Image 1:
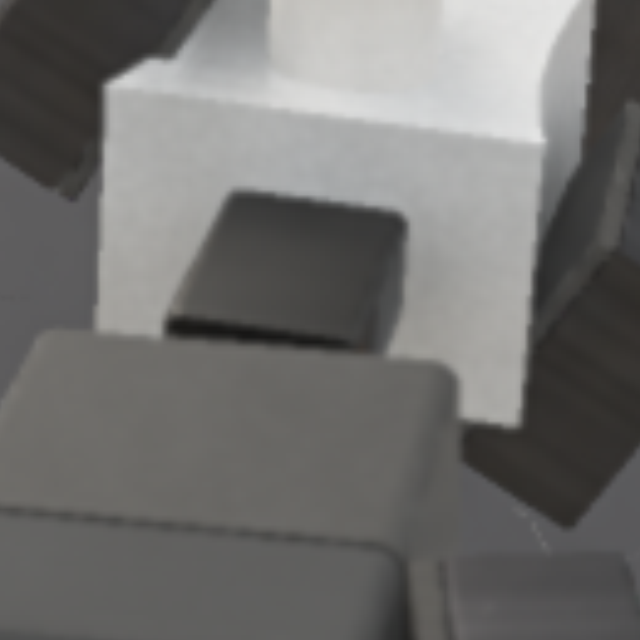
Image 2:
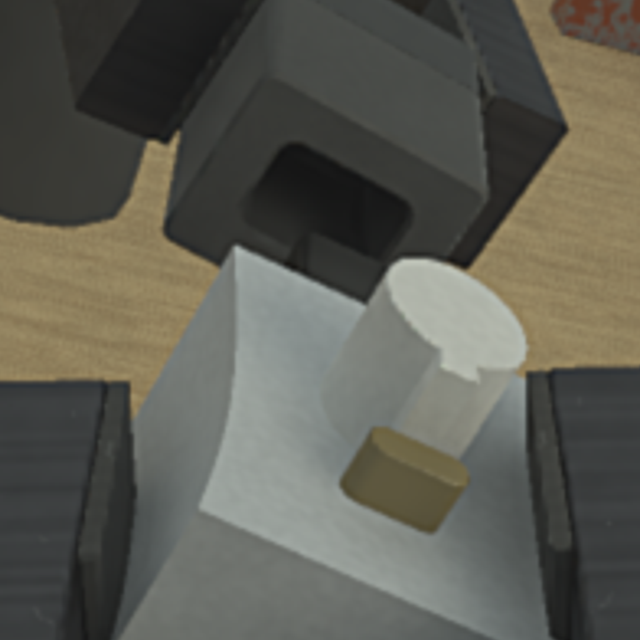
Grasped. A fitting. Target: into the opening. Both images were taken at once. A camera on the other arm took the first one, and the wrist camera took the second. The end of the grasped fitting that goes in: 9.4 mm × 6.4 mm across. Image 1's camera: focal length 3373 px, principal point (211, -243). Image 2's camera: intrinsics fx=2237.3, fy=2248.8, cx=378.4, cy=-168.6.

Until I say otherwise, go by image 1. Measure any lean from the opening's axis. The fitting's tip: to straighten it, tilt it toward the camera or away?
Away, by 1.5°.

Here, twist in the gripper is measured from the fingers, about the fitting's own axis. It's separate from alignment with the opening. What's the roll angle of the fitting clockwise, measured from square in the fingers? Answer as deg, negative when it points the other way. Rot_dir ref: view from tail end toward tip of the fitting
+29.0

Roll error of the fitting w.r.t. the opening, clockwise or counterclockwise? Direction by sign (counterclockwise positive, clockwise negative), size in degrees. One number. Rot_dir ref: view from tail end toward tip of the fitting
+4.0

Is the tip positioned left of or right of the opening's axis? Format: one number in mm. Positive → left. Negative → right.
+1.7

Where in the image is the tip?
(257, 384)

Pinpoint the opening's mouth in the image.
(249, 500)

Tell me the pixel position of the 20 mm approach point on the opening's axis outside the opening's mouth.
(332, 291)

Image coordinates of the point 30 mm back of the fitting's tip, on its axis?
(366, 133)

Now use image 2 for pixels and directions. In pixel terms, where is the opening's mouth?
(324, 215)

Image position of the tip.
(344, 290)

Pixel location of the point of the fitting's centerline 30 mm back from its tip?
(329, 589)

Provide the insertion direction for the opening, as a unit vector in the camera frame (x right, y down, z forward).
[0.00, -0.34, 0.94]

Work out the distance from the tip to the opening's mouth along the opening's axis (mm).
9.4 mm

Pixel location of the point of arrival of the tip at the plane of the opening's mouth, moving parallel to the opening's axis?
(346, 221)

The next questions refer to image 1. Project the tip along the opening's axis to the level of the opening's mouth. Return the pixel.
(214, 487)
